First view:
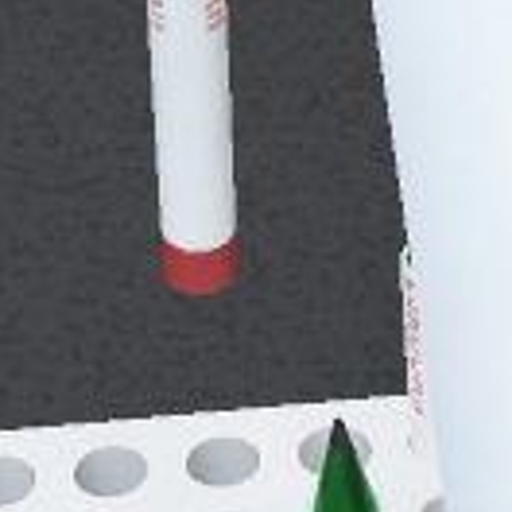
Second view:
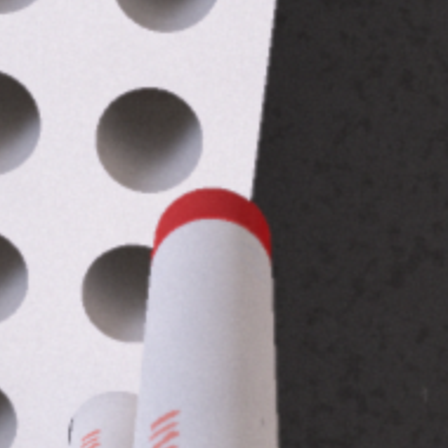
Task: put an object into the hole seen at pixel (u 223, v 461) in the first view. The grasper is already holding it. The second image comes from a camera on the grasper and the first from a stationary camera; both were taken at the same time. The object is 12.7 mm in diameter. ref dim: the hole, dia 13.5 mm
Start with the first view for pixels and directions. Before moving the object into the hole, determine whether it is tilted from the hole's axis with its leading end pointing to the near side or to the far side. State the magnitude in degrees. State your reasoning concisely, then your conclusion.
If it were straight, the object would be seen about 50° from end-on
It's seen about 49° from end-on
Its tail end leans 50 - 49 = 1° to the near side, so its leading end points to the far side
So: 1° to the far side
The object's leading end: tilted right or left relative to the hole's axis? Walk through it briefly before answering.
Leading end at (201, 274)
50 mm back along its center line: (188, 42)
If it were straight, that would be at (174, 39)
The difference has a component of 14.0 px right
At about 6.12 px/mm, that's 14.0 / 6.12 = 2.3 mm
Its tail end leans asin(2.3 / 50) = 3° that way, so its leading end points left
So: left
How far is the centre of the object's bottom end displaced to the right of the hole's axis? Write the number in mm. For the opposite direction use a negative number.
-0.1
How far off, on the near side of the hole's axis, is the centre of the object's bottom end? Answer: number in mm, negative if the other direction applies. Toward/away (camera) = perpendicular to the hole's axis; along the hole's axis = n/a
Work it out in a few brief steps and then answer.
The first view: leading end at (201, 274), hole at (223, 461)
The second view: leading end at (212, 239), hole at (149, 140)
Let g be the gap along the axis, d the offset away from the first view's camera, and s the offset to the right in the first view
s ≈ -0.1 mm
In the first view it looks 32.7 mm out along the axis: 0.73 g + 0.68 d = 32.7
In the second view it looks 7.5 mm across the axis (right is positive): 1.0 d - 0.02 s = 7.5
Solving: g = 37.8 mm, d = 7.5 mm
So: -7.5
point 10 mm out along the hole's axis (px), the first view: (218, 420)
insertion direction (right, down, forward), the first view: [0.03, 0.70, 0.71]
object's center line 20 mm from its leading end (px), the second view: (210, 310)
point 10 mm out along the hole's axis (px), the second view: (147, 163)
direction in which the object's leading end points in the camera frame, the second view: [0.01, -0.49, 0.87]
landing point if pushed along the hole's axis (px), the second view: (208, 144)
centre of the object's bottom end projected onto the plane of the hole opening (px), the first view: (219, 433)
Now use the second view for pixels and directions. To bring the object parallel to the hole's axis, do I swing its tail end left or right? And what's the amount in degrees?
1° right
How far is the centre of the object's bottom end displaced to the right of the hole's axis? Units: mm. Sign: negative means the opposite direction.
7.4
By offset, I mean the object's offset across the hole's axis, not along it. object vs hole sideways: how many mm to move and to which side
7.4 mm, left
